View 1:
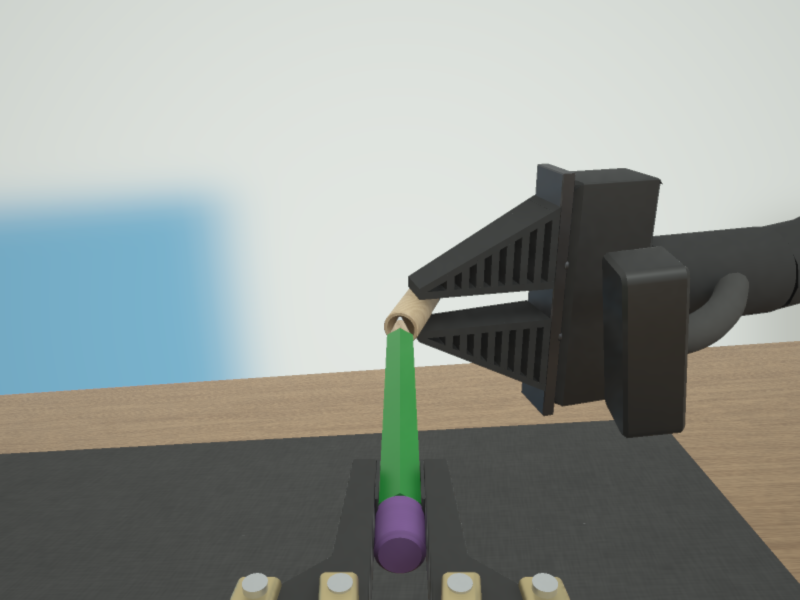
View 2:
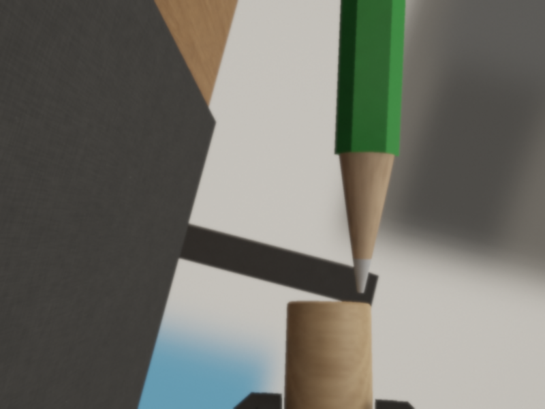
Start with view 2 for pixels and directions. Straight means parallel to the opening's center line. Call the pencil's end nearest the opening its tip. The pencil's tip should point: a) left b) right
b

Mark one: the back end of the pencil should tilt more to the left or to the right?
left

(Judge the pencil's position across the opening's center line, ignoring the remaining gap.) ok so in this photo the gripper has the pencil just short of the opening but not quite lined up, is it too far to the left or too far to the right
too far to the right

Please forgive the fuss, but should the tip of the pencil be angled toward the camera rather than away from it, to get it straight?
Yes
